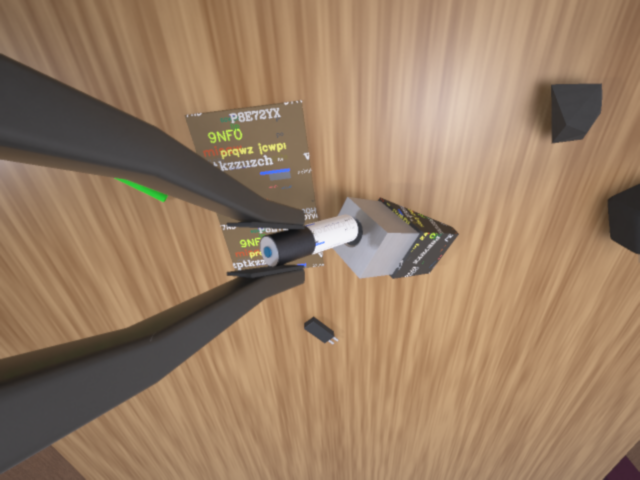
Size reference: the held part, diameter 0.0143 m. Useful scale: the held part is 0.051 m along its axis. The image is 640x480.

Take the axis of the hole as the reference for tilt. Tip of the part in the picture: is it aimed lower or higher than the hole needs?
higher

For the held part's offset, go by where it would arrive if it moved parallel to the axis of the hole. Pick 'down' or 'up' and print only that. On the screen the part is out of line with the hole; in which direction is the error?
up

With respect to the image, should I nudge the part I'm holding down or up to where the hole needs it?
down

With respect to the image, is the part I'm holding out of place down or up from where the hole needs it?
up

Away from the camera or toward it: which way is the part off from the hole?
toward

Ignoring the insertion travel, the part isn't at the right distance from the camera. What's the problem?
It's too close to the camera.

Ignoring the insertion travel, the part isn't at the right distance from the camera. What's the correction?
Move it farther from the camera.
